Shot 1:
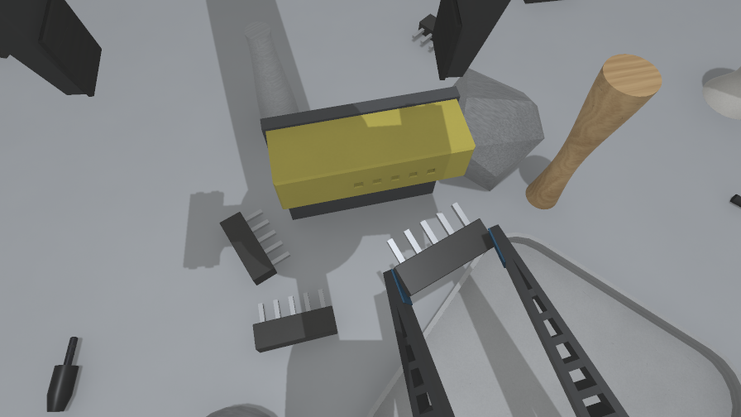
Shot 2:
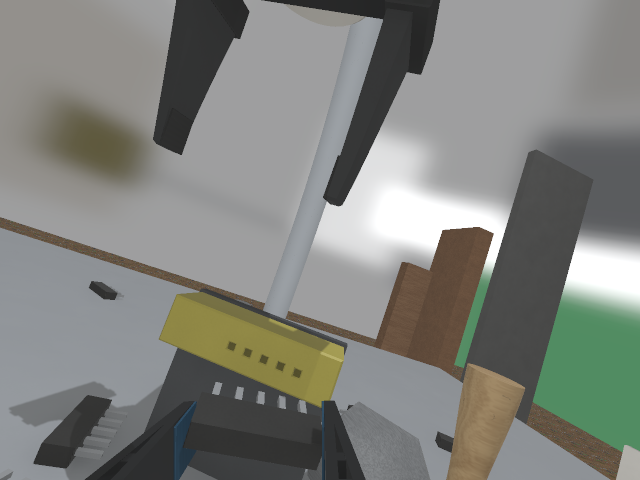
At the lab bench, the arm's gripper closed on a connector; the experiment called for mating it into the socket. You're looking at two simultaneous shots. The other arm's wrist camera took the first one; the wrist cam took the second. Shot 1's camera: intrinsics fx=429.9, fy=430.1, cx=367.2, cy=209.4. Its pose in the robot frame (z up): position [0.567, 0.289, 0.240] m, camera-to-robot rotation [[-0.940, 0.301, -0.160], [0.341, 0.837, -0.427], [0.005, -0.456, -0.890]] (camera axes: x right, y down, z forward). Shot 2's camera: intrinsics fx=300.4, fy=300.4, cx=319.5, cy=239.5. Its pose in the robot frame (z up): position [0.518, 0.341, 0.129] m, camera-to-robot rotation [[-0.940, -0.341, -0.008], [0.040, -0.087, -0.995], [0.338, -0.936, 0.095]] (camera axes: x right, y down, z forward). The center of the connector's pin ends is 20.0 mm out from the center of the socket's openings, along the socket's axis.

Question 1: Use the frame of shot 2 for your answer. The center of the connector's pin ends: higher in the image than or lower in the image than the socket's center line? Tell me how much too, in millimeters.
7 mm lower
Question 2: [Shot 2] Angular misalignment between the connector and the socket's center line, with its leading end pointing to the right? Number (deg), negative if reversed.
-13
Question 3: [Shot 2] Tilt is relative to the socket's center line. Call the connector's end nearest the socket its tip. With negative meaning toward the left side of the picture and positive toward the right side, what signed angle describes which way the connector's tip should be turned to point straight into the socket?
+13°
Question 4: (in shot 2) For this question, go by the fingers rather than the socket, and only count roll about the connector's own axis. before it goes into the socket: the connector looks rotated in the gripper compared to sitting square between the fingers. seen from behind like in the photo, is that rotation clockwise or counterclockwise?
clockwise
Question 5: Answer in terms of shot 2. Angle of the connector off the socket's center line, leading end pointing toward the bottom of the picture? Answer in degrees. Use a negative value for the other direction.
-16
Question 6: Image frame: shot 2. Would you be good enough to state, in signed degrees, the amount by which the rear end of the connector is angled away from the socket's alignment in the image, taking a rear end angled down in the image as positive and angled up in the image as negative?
+16°
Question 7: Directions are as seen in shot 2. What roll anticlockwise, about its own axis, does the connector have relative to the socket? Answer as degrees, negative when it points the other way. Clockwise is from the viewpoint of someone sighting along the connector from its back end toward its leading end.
1
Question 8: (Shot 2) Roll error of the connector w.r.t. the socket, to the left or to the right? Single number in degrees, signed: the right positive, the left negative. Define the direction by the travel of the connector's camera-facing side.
-1
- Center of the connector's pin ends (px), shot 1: (422, 221)
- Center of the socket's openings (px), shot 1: (395, 178)
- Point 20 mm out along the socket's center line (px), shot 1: (407, 219)
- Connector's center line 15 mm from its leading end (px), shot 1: (441, 252)
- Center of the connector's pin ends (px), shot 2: (260, 394)
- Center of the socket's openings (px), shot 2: (263, 359)
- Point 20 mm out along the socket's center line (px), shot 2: (249, 373)
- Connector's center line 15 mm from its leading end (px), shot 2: (258, 424)
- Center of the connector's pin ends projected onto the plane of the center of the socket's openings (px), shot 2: (273, 377)
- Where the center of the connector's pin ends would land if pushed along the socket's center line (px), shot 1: (409, 181)
